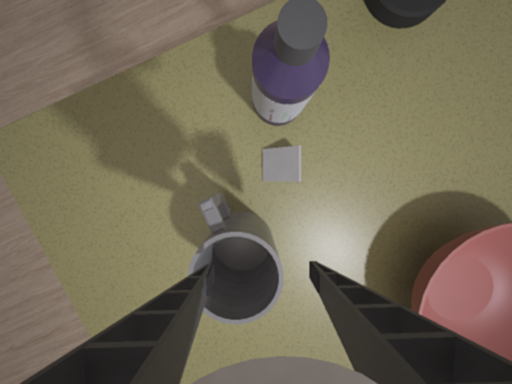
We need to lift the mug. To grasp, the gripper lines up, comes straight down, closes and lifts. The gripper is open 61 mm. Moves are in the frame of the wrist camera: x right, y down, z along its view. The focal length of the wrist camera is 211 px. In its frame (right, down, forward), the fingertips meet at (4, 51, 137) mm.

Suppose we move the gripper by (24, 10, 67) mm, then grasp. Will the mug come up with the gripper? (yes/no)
yes

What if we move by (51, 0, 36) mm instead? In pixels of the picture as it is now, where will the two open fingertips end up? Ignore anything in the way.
(285, 255) and (359, 253)

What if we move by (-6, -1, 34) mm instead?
(215, 254) and (290, 252)

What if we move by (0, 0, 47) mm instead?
(225, 251) and (295, 249)

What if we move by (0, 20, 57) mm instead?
(226, 269) and (293, 267)
